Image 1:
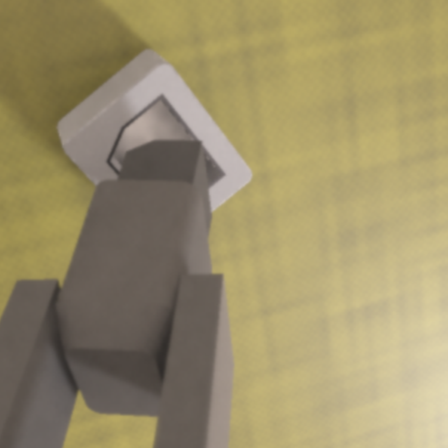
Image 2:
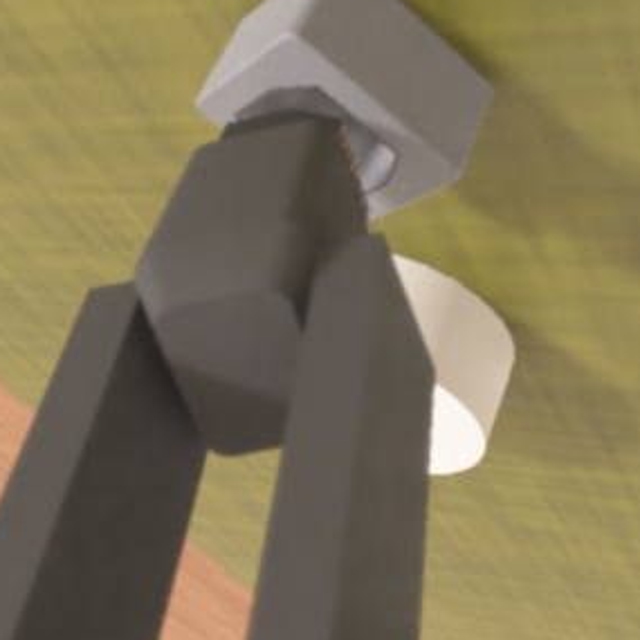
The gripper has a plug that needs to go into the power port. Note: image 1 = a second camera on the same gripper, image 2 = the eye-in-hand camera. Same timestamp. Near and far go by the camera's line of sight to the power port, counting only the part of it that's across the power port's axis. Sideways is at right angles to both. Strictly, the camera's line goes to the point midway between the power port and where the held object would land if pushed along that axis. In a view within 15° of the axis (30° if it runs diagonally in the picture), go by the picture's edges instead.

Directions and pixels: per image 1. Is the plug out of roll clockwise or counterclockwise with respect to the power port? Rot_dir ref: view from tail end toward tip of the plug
Clockwise
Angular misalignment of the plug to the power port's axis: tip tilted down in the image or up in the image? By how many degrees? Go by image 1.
23 degrees up
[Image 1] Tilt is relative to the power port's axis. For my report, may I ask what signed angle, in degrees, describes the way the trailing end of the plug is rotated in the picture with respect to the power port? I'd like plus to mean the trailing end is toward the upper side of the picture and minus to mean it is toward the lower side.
-23°
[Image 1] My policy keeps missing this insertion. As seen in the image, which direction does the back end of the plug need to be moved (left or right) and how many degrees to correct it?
Right, 21 degrees
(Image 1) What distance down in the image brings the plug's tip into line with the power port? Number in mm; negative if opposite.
-1.1
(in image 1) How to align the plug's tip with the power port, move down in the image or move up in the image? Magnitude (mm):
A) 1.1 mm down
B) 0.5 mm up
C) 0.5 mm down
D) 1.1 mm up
D
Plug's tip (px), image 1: (170, 178)
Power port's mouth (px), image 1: (162, 162)
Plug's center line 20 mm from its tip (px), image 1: (150, 256)
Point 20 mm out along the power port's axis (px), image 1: (185, 194)
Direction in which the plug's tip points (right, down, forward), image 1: [0.08, -0.77, 0.63]
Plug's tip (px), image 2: (302, 175)
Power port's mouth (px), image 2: (324, 142)
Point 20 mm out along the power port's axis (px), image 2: (266, 260)
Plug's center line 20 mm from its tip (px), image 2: (282, 247)
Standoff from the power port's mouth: 7.0 mm
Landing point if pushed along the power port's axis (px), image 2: (322, 136)
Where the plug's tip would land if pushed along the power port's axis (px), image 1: (162, 168)
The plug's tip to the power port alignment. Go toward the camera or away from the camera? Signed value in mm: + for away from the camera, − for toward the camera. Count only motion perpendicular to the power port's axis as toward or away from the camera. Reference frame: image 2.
1.0
